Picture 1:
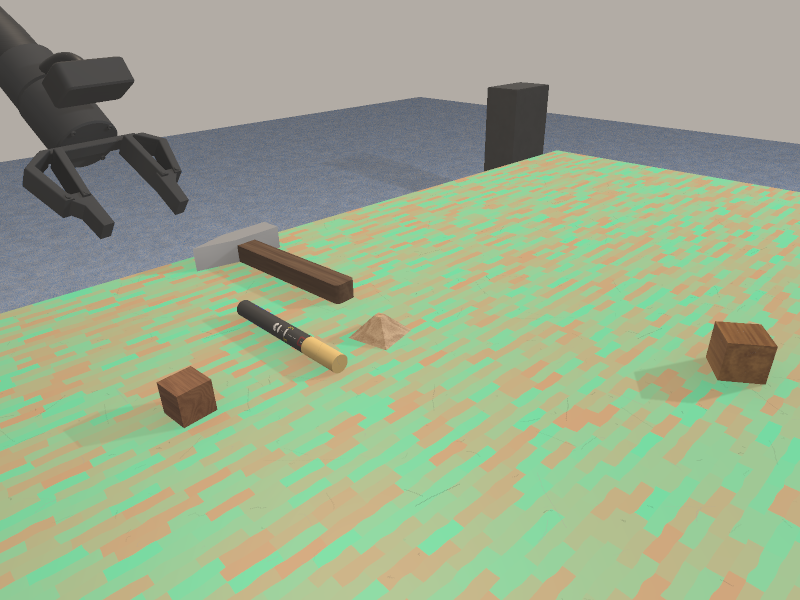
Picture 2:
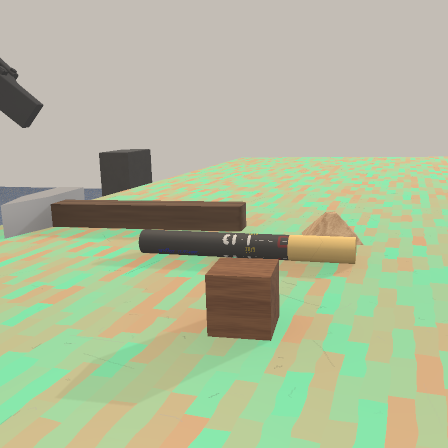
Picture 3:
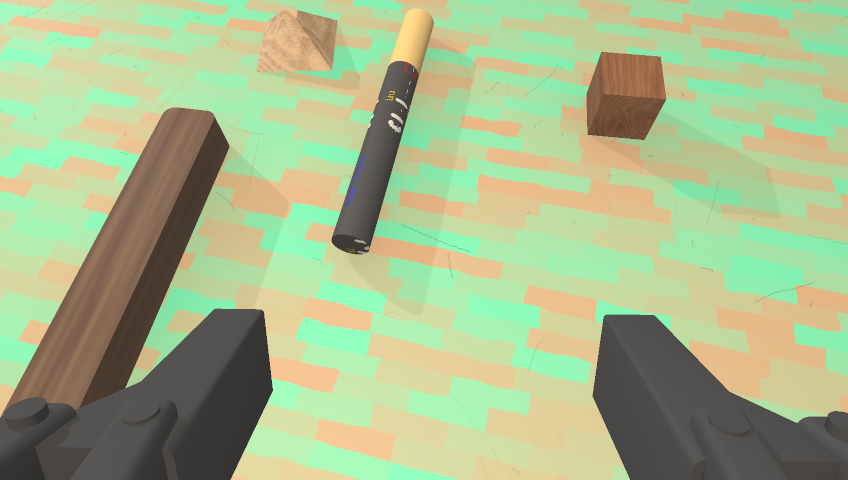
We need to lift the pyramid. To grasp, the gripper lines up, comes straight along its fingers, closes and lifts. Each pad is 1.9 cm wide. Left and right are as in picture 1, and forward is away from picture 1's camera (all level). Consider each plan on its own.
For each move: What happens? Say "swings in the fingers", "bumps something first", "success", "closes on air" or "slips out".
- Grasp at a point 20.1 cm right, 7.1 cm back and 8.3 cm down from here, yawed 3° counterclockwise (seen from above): bumps something first
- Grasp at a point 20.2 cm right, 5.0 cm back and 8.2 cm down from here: slips out
